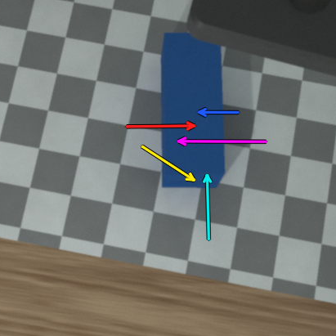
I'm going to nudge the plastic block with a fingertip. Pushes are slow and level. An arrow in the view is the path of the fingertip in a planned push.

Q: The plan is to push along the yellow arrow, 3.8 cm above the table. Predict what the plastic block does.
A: It slides, and turns counterclockwise by about 20° (seen from above).

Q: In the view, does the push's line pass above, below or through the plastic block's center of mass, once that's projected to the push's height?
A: Below it

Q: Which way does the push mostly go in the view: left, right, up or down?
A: right

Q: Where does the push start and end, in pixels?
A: From [142, 146] to [193, 179]
